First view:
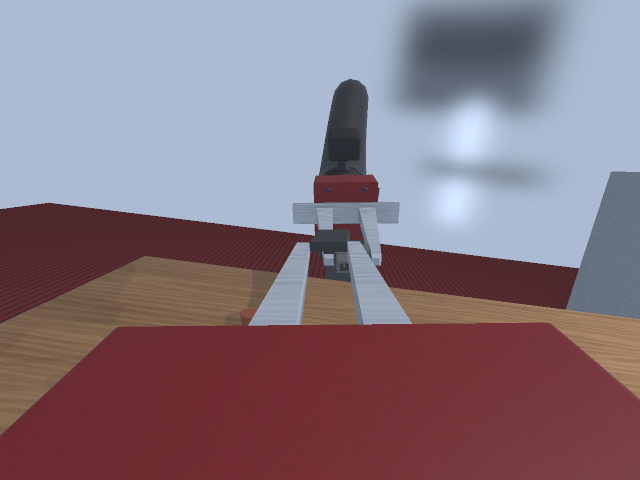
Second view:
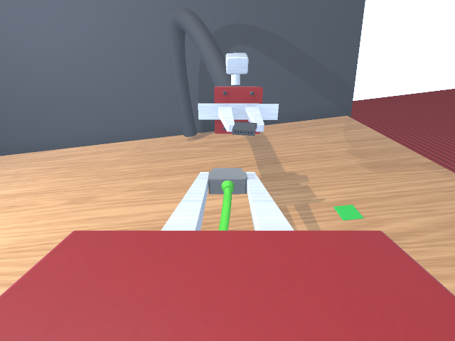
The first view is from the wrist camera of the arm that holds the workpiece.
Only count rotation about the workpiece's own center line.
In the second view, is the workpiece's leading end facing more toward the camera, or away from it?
Toward

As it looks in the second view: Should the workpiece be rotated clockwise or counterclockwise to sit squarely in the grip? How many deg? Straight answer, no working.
1° counterclockwise

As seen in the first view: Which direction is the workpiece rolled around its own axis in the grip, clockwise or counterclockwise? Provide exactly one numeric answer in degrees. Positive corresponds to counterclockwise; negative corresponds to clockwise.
1
